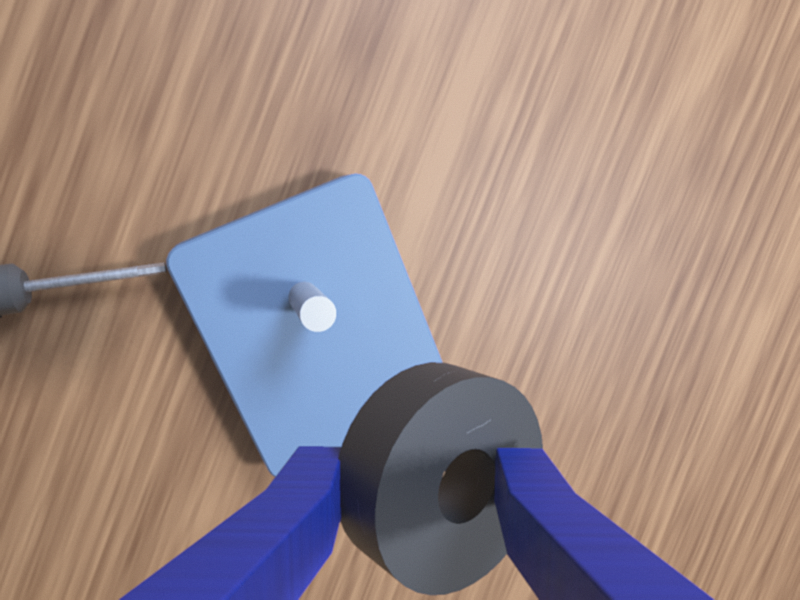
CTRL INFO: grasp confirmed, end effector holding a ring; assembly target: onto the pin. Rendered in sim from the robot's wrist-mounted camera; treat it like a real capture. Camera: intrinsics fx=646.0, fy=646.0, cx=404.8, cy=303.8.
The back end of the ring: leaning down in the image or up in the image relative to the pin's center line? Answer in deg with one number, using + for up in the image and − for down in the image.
0
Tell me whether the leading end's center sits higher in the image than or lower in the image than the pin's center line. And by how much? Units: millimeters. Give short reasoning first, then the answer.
Leading end at x=422, y=462, pin at x=318, y=314
Gap along the axis ≈ 91.5 mm
Pushed straight on, it lands at x=342, y=357
Its miss has a component of 44.4 px down in the image
Scale that way ≈ 2.9 px/mm
Offset = 44.4 / 2.9 = 15.3 mm
So: lower, 15.3 mm
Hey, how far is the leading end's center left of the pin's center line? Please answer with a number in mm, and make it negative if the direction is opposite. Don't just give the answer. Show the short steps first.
Leading end at x=422, y=462, pin at x=318, y=314
Gap along the axis ≈ 91.5 mm
Pushed straight on, it lands at x=342, y=357
Its miss has a component of 22.8 px right
Scale that way ≈ 2.95 px/mm
Offset = 22.8 / 2.95 = 7.7 mm
So: -7.7
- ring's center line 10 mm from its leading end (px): x=453, y=478
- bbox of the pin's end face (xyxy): [300, 296, 336, 331]
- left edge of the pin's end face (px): x=300, y=314
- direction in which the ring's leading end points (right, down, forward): [-0.60, -0.13, 0.79]
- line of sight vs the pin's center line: 13°
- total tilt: 21°
